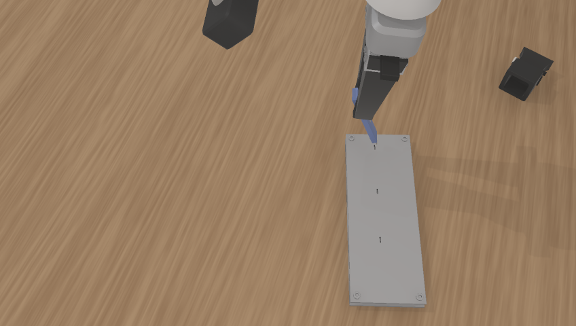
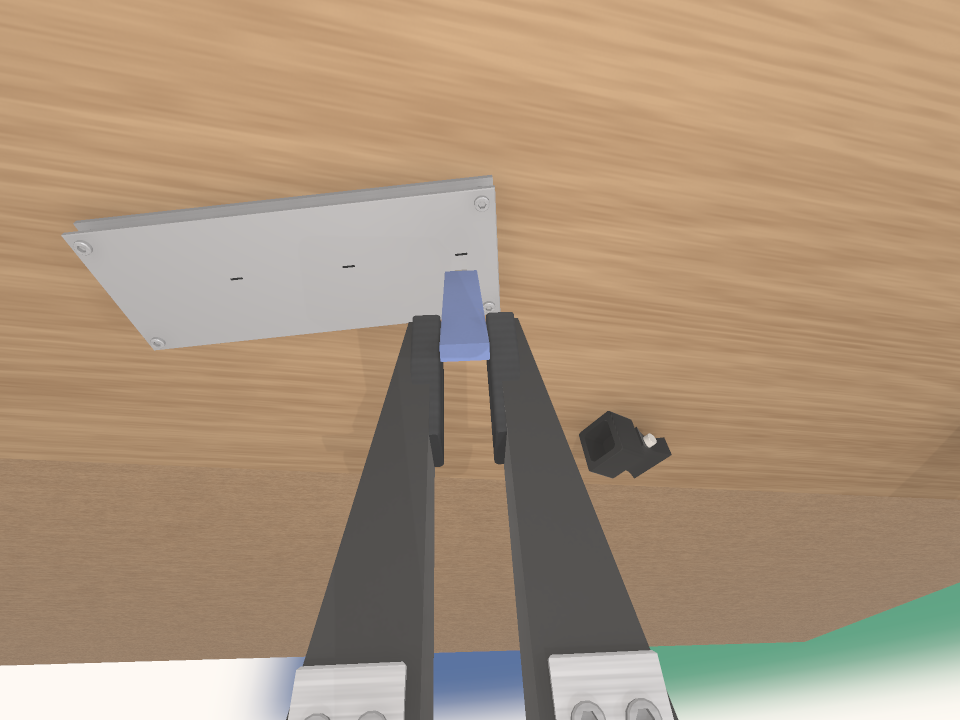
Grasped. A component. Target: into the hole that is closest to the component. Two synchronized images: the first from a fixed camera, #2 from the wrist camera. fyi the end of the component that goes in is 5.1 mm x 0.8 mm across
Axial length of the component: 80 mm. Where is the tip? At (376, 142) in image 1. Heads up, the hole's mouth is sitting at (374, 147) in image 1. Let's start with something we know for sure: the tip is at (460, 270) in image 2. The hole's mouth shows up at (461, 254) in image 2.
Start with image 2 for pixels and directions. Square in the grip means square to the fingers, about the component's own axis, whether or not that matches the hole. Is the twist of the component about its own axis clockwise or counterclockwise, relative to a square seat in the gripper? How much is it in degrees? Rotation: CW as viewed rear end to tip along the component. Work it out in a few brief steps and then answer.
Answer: Across its tip, its midline runs from (454, 270) to (467, 270)
Square in the fingers, that would run from (454, 270) to (467, 270)
So it's rolled about 0°
Final answer: 0°

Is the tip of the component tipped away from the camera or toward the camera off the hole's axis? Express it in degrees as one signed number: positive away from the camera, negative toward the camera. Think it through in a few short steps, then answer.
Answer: Tip at (460, 270)
50 mm back along its center line: (462, 312)
If it were straight, that would be at (469, 357)
The difference has a component of 39.1 px toward the camera
At about 2.26 px/mm, that's 39.1 / 2.26 = 17.3 mm
Its rear end leans asin(17.3 / 50) = 20° that way, so its tip points away from the camera
Final answer: 20

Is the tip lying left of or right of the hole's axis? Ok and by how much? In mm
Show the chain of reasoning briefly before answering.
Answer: Tip at (460, 270), hole at (461, 254)
Gap along the axis ≈ 10.7 mm
Pushed straight in, it lands at (459, 256)
Its miss has a component of 2.0 px left
Scale that way ≈ 2.34 px/mm
Offset = 2.0 / 2.34 = 0.9 mm
Final answer: left, 0.9 mm

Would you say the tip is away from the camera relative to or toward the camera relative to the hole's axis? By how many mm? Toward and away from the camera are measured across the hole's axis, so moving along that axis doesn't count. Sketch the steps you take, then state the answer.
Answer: Image 2: tip at (460, 270), hole at (461, 254)
Image 1: tip at (376, 142), hole at (374, 147)
Let g be the gap along the axis, d the offset away from image 2's camera, and s the offset to the right in image 2
s ≈ -0.9 mm
In image 2 it looks 6.5 mm out along the axis: 0.55 g + 0.84 d = 6.5
In image 1 it looks 0.9 mm across the axis (right is positive): 0.97 d - 0.22 s = 0.9
Solving: g = 10.7 mm, d = 0.7 mm
Final answer: away, 0.7 mm

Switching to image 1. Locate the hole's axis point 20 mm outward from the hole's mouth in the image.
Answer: (377, 136)

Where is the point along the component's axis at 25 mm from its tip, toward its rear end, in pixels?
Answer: (370, 128)

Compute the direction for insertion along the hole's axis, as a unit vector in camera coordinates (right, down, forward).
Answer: [0.02, 0.51, 0.86]

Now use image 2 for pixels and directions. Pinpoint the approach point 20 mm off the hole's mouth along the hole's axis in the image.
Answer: (464, 282)

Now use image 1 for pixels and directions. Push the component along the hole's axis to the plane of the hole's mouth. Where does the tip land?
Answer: (375, 148)

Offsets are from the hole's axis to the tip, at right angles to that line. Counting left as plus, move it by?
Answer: 0.9 mm
